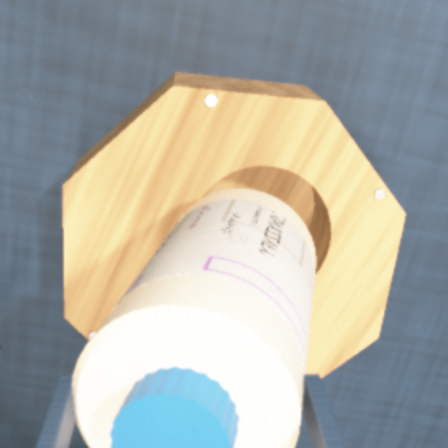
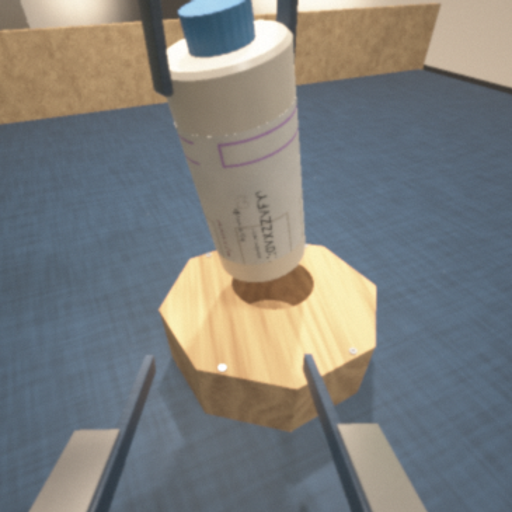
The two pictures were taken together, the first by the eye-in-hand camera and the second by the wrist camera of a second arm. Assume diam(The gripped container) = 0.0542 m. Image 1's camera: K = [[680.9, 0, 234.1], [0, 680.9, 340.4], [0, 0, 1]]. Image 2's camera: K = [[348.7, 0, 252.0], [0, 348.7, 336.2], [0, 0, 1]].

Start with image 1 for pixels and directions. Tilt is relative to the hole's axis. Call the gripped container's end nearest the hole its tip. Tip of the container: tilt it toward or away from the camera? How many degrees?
Toward, 3.2°

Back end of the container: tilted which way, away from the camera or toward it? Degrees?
Toward the camera, 3.2°

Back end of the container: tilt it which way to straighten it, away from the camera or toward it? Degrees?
Away from the camera, 3.2°

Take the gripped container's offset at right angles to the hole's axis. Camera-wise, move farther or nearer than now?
Farther

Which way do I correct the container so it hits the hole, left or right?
right

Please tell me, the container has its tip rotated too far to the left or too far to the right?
Too far to the right.
